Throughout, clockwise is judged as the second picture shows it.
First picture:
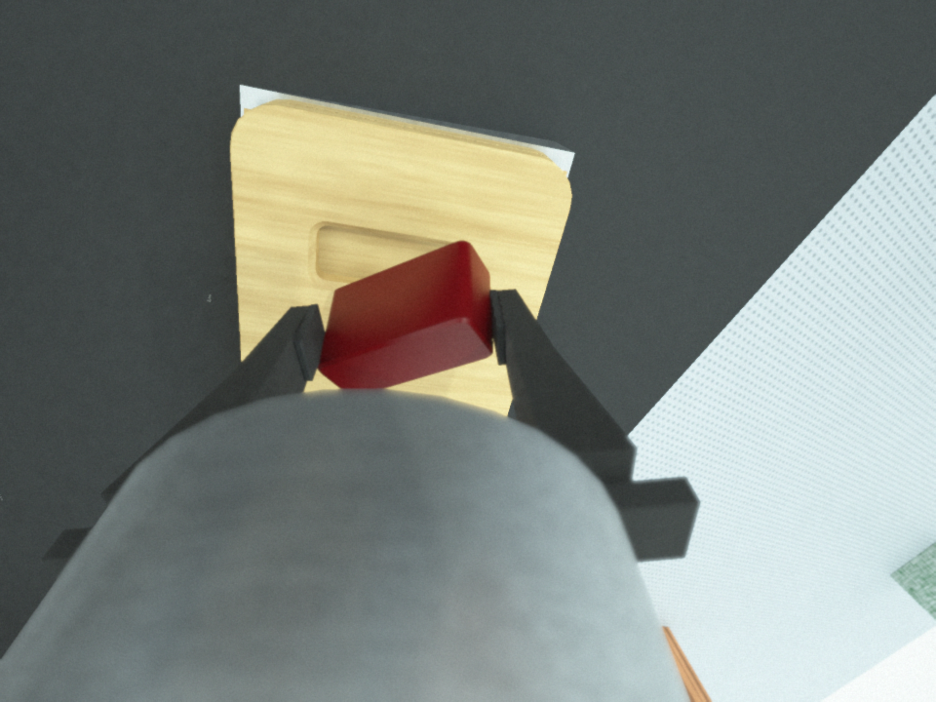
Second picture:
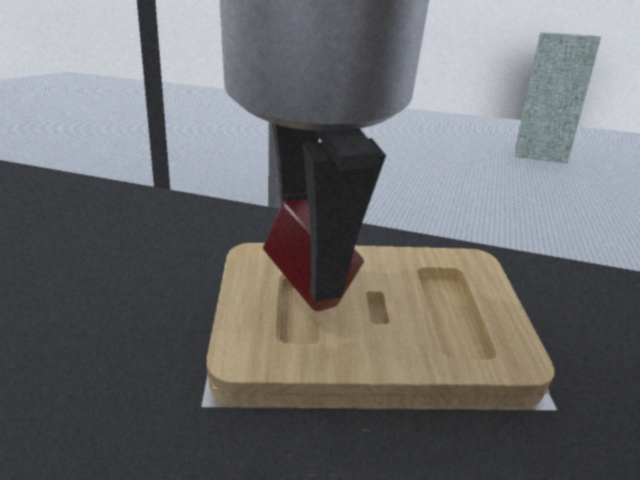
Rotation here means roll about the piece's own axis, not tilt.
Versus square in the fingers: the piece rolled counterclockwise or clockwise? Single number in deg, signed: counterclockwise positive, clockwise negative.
+24
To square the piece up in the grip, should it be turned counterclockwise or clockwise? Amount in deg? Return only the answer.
24 degrees clockwise
